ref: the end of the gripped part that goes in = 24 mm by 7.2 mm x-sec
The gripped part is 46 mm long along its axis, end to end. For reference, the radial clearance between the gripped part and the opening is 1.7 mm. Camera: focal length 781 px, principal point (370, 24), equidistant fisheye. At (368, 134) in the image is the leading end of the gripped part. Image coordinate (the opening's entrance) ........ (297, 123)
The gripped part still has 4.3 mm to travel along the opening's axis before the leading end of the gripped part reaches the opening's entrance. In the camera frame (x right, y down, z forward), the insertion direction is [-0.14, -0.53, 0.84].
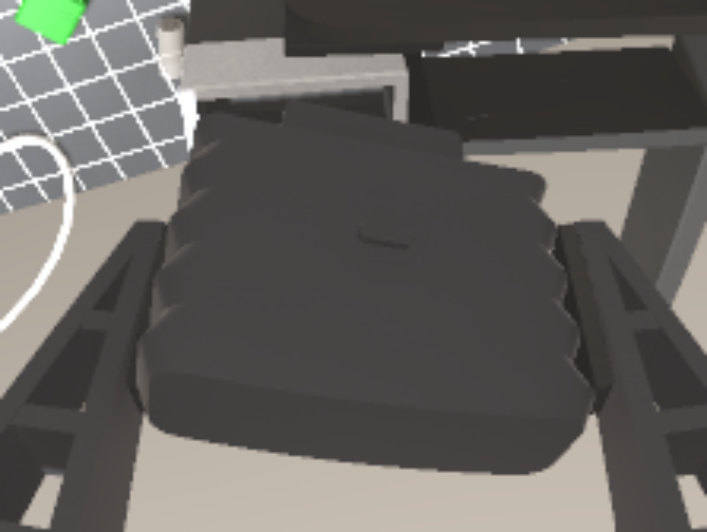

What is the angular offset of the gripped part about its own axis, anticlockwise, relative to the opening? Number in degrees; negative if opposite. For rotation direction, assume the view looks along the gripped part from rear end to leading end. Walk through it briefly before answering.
Across its leading end, its midline runs from (286, 118) to (448, 149)
Matched to the opening, that would run from (285, 134) to (452, 134)
So it's rolled about 14° clockwise
Answer: -14

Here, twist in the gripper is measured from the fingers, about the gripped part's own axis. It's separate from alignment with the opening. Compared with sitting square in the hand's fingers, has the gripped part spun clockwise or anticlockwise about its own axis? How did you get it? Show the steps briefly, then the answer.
Across its leading end, its midline runs from (286, 118) to (448, 149)
Square in the fingers, that would run from (285, 134) to (452, 134)
So it's rolled about 14° clockwise
Answer: Clockwise
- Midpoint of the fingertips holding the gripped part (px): (370, 244)
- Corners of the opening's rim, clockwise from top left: (195, 100), (394, 85), (392, 143), (204, 158)
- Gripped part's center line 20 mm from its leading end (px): (368, 243)
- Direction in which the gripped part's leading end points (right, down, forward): [0.00, -0.53, 0.85]
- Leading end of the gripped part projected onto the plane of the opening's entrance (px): (364, 115)
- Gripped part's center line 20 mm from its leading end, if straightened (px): (391, 242)
